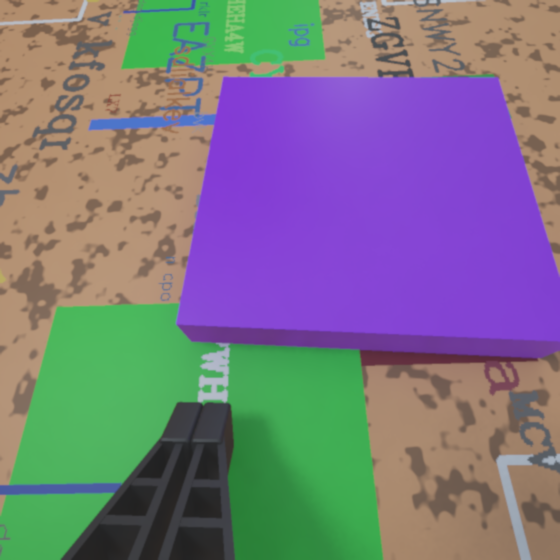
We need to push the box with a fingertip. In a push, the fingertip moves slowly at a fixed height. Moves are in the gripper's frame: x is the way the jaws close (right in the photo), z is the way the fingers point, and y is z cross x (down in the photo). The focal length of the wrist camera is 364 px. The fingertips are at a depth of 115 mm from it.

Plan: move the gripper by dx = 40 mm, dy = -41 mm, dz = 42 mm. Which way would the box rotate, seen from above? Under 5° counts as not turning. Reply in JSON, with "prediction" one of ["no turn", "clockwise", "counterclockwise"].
{"prediction": "no turn"}
